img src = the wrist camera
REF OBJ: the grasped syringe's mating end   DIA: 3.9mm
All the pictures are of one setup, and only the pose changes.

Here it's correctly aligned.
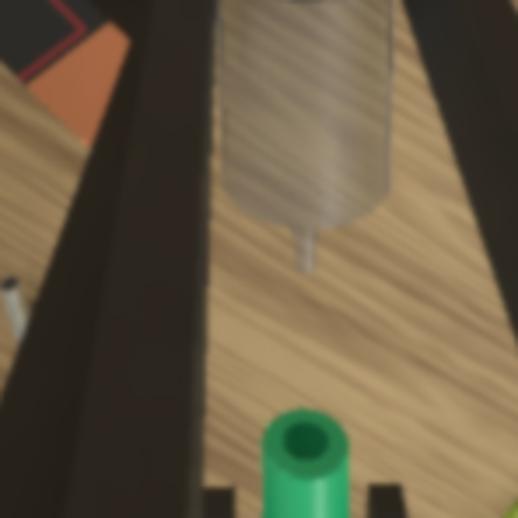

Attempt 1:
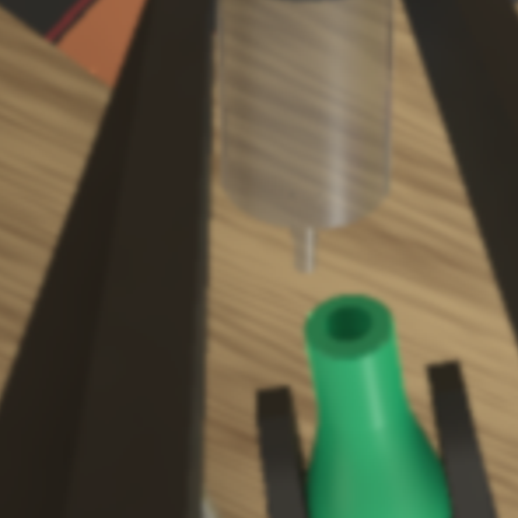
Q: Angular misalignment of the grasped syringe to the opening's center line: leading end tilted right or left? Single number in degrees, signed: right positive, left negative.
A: -9

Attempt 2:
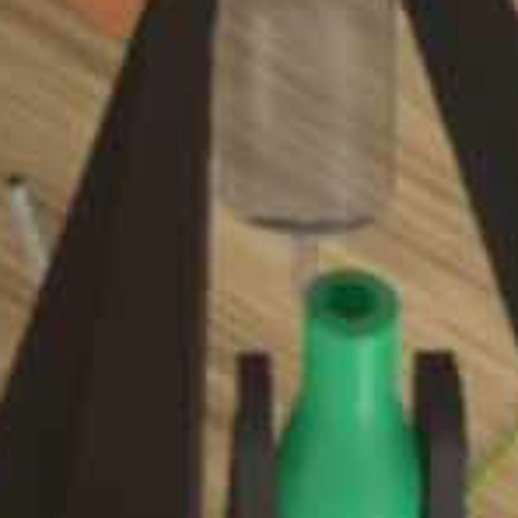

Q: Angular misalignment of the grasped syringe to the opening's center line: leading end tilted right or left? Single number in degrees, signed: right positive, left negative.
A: +1

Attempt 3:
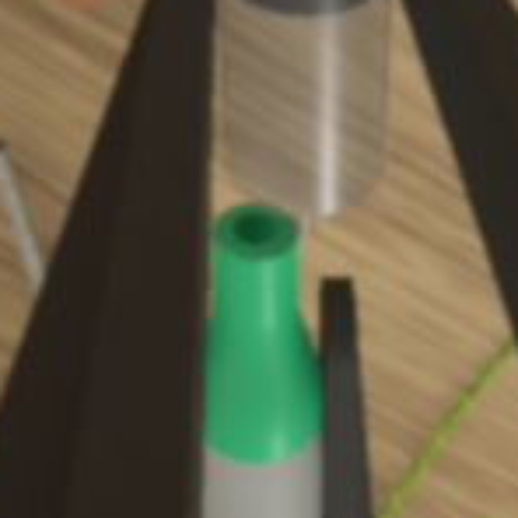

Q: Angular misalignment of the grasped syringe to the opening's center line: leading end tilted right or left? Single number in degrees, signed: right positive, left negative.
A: 0

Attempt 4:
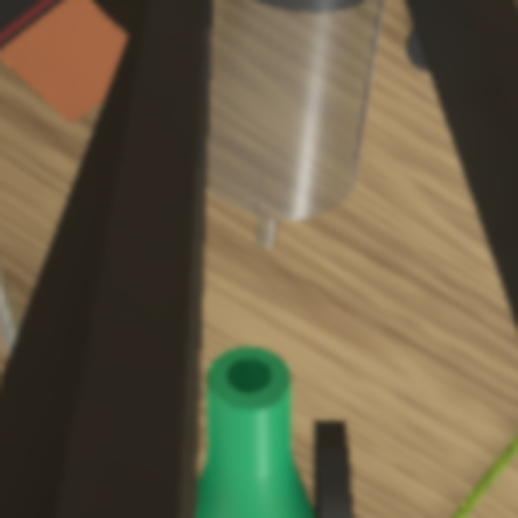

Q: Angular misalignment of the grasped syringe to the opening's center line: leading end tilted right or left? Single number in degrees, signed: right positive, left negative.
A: -6

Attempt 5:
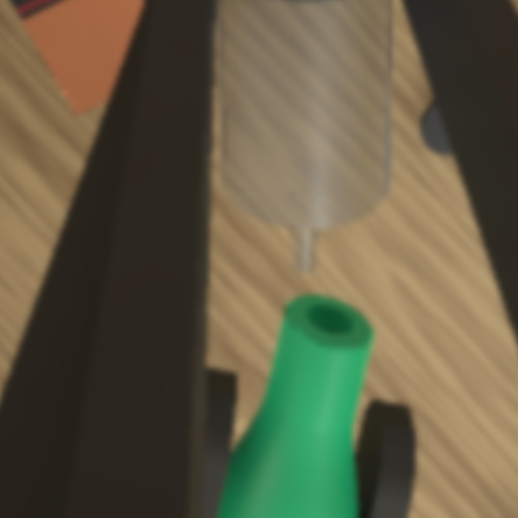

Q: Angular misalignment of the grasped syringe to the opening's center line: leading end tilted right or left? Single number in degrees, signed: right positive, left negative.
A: +11

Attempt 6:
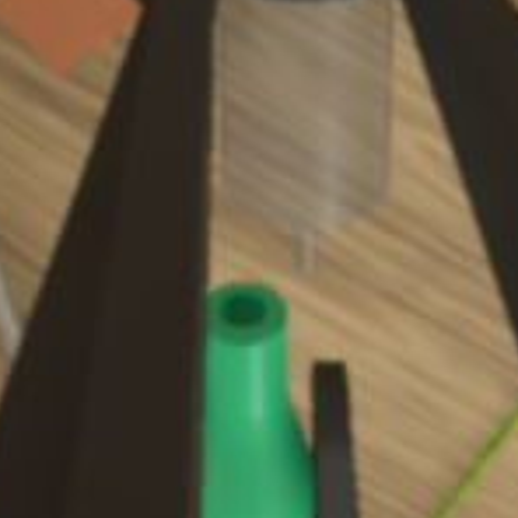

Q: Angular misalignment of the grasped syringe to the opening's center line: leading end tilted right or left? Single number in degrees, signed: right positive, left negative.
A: 0

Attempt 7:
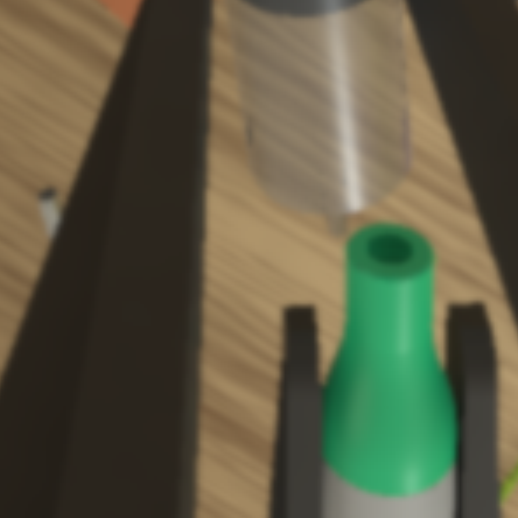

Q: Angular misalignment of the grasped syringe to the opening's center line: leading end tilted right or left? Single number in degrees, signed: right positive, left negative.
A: +5
